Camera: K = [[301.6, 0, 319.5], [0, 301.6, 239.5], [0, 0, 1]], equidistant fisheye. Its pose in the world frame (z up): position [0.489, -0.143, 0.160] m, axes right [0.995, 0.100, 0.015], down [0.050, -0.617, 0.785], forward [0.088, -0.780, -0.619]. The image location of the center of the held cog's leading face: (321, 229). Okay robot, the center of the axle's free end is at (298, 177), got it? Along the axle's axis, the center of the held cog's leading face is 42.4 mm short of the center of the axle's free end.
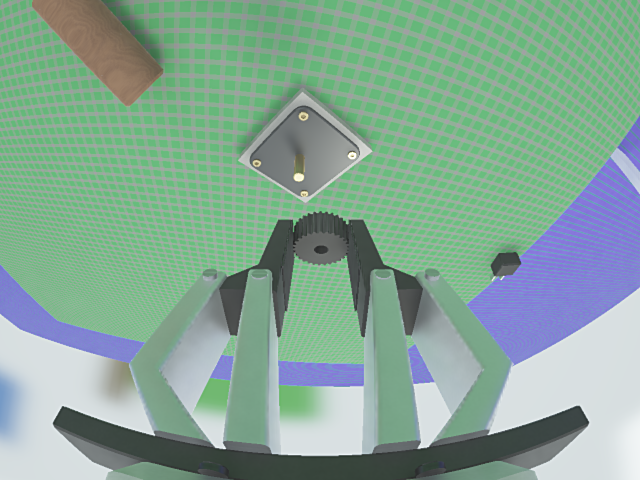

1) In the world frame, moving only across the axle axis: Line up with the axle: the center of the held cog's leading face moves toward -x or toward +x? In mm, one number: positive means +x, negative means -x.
-11.0
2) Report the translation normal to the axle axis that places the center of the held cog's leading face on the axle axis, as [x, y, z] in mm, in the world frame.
[-11.0, -6.6, 0.0]
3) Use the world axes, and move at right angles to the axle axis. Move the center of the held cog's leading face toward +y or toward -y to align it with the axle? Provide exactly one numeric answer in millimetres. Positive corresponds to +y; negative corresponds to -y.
-6.6
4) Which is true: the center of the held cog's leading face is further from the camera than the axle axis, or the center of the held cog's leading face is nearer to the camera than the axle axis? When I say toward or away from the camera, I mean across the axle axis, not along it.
Nearer
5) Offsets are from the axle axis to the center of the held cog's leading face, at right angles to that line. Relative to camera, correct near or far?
Far
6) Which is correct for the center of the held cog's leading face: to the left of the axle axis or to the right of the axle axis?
Right
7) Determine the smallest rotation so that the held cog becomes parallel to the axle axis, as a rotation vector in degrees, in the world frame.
[0, 1, 0]
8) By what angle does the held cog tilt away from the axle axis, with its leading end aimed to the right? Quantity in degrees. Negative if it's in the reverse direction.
1
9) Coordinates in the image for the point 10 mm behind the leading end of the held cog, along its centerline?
(321, 248)
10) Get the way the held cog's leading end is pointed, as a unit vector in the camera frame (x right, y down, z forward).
[0.00, -0.79, 0.61]
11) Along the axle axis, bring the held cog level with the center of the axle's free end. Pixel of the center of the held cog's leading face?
(319, 169)
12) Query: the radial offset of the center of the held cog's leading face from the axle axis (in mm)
12.9 mm
